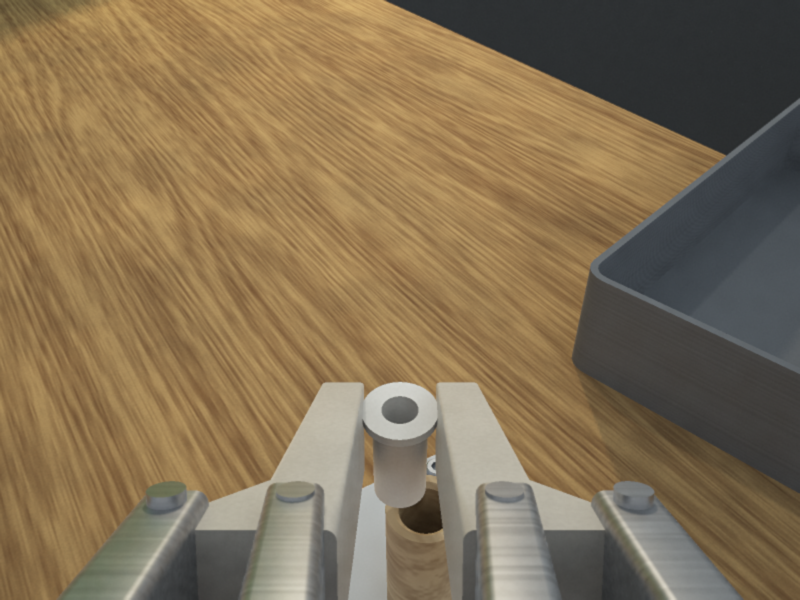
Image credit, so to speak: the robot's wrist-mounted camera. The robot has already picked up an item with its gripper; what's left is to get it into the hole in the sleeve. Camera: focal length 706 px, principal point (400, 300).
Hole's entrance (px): (425, 507)
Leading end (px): (400, 485)
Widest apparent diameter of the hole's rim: 54 px
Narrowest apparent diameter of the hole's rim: 45 px
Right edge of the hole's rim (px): (451, 508)
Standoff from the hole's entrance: 7.7 mm
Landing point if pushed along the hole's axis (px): (400, 507)
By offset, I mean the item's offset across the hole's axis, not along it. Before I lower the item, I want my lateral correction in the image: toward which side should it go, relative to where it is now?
The right.
